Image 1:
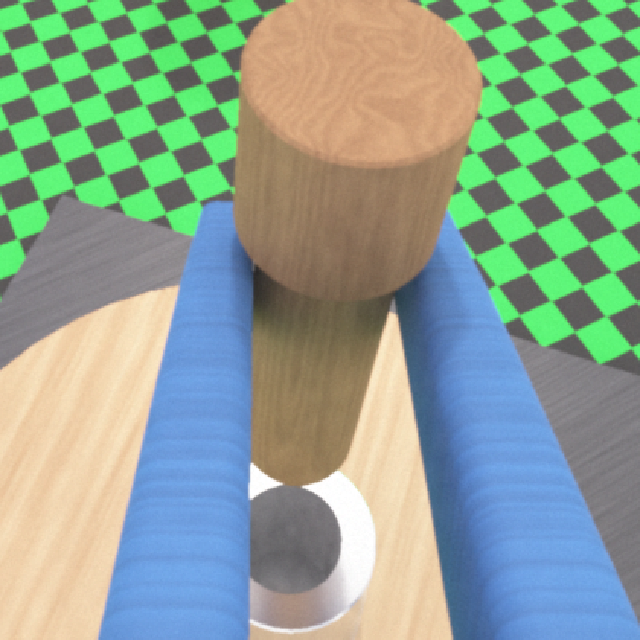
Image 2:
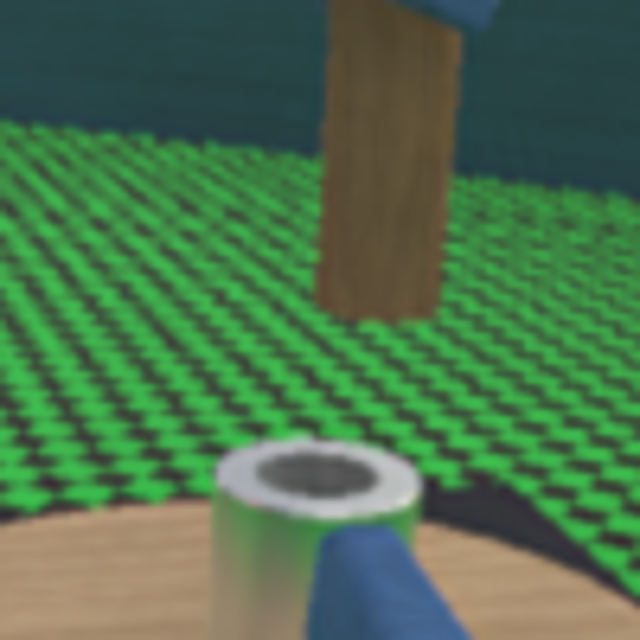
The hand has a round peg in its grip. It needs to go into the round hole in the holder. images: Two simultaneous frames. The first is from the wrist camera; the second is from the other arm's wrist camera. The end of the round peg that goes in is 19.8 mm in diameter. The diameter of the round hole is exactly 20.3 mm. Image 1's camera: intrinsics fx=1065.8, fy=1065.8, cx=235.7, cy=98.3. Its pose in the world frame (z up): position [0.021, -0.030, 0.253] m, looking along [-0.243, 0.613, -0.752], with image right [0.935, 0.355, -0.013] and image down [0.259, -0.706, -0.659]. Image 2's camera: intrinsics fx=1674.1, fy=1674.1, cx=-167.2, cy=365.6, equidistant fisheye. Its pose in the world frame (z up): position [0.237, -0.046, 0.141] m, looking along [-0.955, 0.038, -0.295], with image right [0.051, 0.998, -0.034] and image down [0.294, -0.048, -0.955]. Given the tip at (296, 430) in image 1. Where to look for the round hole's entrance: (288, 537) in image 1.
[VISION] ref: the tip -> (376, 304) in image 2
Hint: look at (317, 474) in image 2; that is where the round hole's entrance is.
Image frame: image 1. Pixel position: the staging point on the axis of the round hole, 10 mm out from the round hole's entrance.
(289, 518)
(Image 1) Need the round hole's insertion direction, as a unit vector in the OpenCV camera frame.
[0.01, 0.66, 0.75]
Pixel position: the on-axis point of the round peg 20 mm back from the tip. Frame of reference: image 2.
(386, 177)
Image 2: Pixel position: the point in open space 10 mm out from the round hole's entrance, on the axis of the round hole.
(321, 414)
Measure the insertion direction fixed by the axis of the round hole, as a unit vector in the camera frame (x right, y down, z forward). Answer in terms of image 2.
[0.03, 0.95, 0.30]
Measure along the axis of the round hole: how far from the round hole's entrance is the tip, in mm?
26.6 mm
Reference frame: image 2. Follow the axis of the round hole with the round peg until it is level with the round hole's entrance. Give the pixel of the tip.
(365, 465)
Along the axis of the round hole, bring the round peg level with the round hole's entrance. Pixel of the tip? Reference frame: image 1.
(291, 488)
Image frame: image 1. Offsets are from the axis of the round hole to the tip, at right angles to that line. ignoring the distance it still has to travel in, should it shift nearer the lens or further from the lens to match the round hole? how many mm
nearer the lens, 9.3 mm
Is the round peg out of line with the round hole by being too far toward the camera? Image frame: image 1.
No
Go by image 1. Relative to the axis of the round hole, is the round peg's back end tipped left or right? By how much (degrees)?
3° right
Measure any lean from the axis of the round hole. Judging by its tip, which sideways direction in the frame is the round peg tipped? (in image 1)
Left
